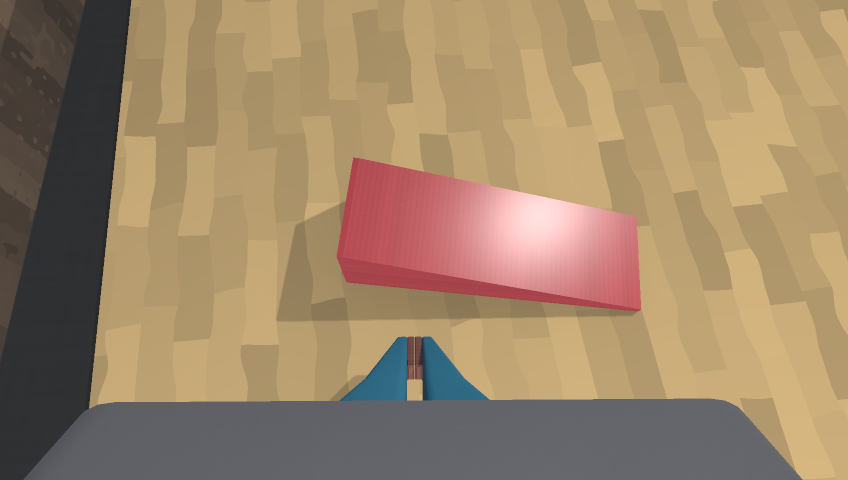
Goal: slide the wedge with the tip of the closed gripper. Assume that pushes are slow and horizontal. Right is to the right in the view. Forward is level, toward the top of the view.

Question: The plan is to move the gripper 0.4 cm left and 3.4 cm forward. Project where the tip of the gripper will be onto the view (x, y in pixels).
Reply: (402, 242)

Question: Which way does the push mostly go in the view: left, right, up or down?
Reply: up

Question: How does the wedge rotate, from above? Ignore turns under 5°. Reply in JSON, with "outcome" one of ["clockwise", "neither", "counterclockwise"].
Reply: {"outcome": "clockwise"}

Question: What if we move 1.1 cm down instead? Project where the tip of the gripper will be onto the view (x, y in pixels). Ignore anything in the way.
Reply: (414, 349)

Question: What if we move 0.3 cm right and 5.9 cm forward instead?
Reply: (424, 175)

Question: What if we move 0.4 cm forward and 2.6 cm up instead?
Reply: (414, 307)
